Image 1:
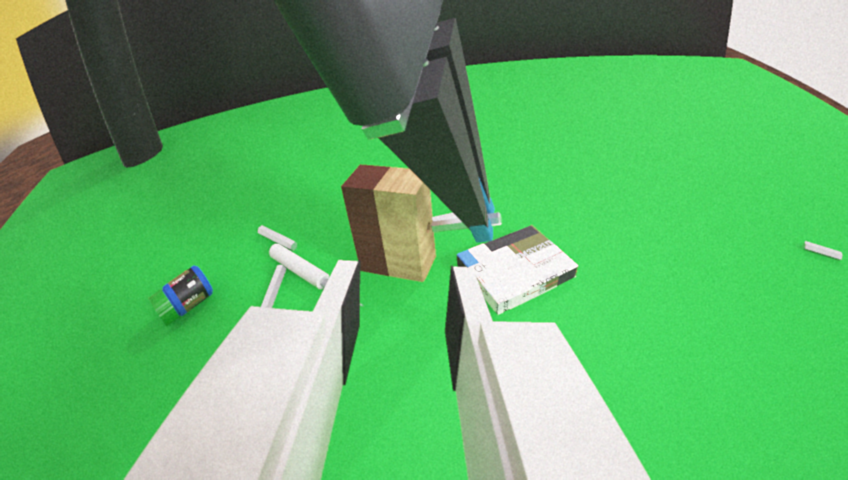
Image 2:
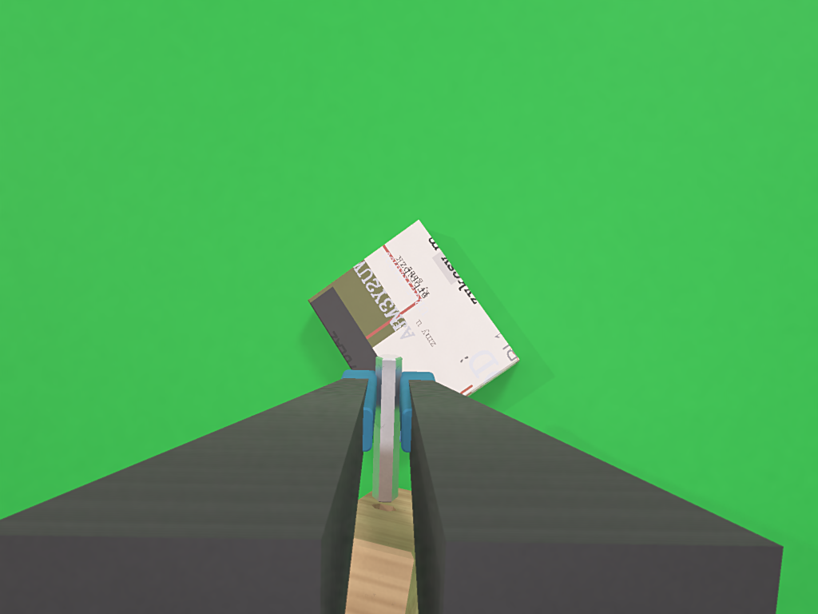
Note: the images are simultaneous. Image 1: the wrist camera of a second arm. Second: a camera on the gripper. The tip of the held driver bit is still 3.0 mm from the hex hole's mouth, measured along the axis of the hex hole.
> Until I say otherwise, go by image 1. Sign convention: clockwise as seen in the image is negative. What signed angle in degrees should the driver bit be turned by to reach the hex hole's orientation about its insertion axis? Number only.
-14.6
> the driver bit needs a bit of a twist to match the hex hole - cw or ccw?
cw
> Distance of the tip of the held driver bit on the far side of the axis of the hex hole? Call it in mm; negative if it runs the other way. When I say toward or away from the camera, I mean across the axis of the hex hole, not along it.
-1
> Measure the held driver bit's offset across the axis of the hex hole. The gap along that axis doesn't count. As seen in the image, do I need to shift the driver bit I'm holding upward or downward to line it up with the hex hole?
downward
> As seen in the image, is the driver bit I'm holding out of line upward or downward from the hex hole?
upward
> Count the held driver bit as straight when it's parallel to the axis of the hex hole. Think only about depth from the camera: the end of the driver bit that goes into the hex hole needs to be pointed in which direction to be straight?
Toward the camera
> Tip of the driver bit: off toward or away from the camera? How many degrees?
Away, 5.4°
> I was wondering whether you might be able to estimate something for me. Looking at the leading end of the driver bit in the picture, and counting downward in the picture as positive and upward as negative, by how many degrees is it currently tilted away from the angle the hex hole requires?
+14.4°
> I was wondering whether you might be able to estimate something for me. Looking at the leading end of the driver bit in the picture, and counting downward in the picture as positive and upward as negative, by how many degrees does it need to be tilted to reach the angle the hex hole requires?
-14.4°
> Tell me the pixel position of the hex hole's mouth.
[428, 227]
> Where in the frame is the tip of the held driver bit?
[433, 227]
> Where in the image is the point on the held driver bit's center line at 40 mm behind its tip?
[494, 219]
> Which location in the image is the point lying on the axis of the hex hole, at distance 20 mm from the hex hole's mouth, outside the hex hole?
[459, 231]
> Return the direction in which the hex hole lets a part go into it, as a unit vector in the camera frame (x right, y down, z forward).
[-0.95, -0.14, 0.29]
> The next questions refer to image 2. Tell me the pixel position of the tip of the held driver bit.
[385, 497]
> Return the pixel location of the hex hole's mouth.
[383, 507]
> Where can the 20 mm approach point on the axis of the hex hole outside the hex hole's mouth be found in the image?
[395, 441]
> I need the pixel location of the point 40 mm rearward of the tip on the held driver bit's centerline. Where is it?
[388, 368]
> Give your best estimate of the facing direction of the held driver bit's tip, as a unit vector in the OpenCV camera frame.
[-0.03, 0.99, 0.11]
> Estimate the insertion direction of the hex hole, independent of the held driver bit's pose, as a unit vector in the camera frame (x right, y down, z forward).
[-0.17, 0.98, -0.12]
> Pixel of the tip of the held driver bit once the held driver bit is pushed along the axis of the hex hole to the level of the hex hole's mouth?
[383, 508]
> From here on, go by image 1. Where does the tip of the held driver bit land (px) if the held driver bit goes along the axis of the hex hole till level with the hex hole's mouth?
[428, 226]
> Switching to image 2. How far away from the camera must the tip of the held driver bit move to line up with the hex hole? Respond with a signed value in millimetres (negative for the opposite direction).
1
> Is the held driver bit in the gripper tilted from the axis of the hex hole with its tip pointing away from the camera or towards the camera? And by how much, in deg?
away, 13.2°
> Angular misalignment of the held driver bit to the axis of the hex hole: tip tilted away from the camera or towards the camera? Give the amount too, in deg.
away, 13.2°
